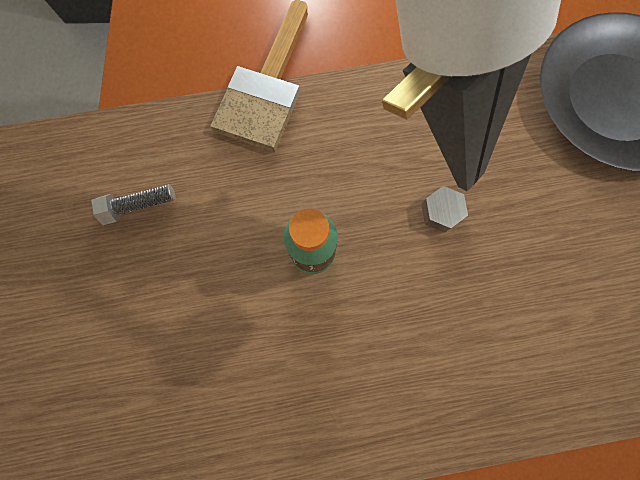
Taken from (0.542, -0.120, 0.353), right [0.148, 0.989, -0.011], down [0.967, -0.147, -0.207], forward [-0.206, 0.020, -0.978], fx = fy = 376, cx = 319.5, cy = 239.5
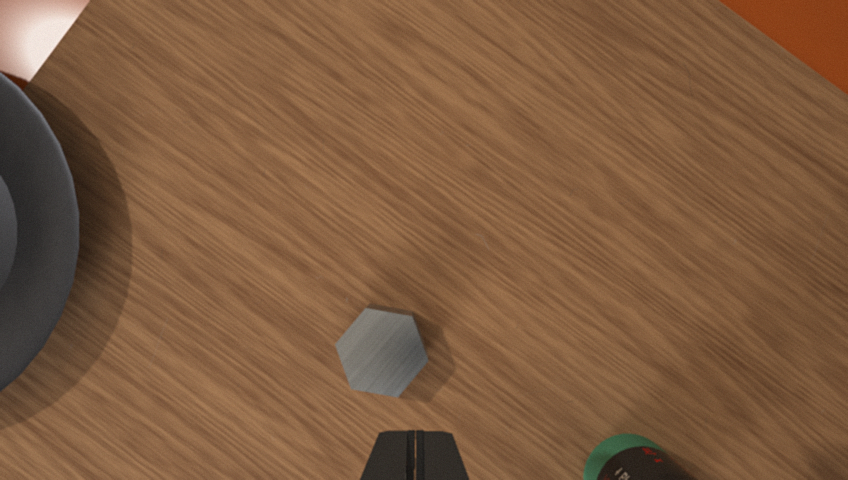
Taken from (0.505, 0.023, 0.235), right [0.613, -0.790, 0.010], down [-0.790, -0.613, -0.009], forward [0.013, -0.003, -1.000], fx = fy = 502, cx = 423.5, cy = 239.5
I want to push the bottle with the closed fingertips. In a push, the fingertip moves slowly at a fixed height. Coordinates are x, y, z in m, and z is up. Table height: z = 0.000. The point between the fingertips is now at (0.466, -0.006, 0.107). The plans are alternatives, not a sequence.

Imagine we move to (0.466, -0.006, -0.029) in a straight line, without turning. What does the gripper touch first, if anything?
The hexagonal solid steel block

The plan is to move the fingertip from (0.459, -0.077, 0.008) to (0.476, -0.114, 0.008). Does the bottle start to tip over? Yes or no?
No
